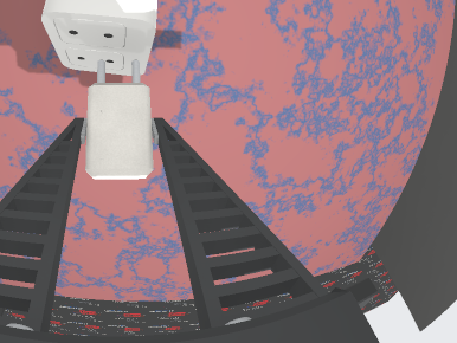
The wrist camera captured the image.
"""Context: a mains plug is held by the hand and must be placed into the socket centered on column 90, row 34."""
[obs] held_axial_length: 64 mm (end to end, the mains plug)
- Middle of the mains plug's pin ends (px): [118, 61]
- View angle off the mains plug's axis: 60 deg
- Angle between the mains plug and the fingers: 45 deg
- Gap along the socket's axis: 8.6 mm
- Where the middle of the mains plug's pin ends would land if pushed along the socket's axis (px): [120, 47]

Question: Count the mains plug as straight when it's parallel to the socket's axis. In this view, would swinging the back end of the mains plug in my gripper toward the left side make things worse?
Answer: No

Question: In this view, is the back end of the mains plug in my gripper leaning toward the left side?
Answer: No

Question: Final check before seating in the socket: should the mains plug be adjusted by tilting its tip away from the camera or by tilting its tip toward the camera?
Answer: It should be adjusted by tilting its tip 9° toward the camera.

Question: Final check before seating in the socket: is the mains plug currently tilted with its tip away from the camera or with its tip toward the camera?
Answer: It is tilted with its tip 9° away from the camera.

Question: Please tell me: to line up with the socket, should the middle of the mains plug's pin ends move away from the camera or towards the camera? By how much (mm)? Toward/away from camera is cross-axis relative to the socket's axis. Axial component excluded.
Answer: 11.4 mm towards

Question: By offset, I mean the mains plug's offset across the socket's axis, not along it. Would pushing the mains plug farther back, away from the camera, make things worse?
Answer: Yes

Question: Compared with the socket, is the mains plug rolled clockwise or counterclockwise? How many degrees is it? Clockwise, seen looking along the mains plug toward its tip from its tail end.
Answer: 0 deg
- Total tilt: 11 deg
